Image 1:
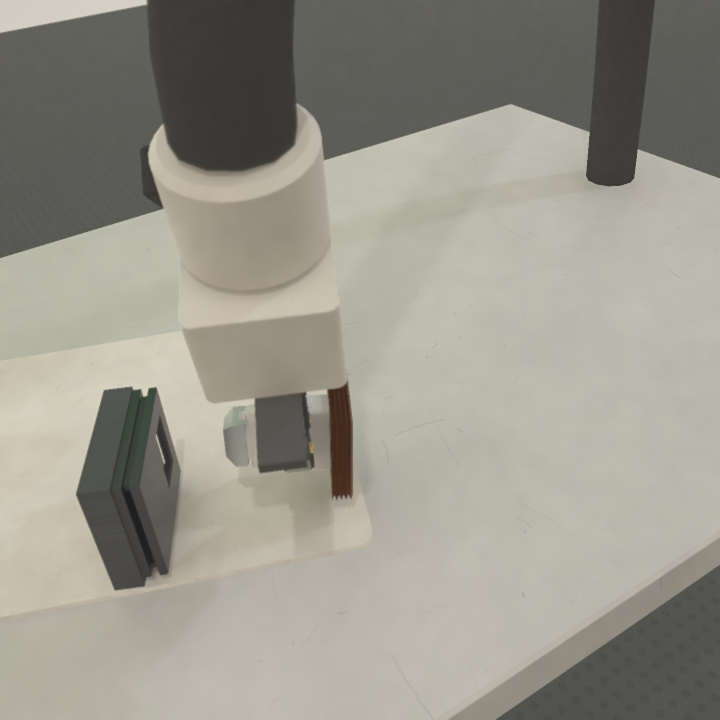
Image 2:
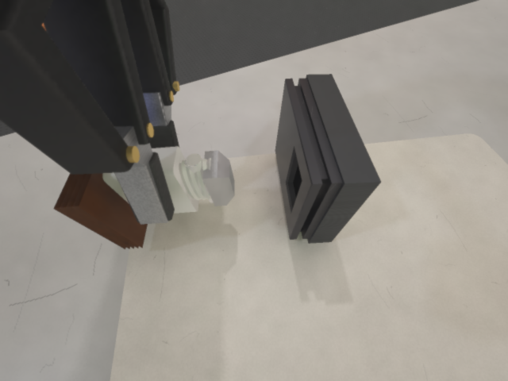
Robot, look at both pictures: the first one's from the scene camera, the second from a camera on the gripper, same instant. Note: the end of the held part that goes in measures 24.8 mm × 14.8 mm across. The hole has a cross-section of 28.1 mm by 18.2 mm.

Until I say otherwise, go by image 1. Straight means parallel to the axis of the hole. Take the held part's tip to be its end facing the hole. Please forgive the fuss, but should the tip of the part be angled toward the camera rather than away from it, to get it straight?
No
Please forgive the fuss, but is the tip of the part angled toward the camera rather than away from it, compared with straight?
Yes
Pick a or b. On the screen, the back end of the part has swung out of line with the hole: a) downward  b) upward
a
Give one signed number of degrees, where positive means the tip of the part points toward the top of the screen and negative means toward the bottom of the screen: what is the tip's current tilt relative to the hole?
5
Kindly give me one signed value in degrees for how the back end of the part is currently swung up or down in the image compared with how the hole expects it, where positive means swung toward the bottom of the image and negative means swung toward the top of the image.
+5°
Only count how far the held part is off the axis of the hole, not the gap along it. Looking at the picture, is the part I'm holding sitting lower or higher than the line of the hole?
higher
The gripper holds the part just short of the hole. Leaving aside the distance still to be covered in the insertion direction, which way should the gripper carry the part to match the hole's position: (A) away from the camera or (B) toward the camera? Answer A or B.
A
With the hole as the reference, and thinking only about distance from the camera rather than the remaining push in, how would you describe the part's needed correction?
Further from the camera
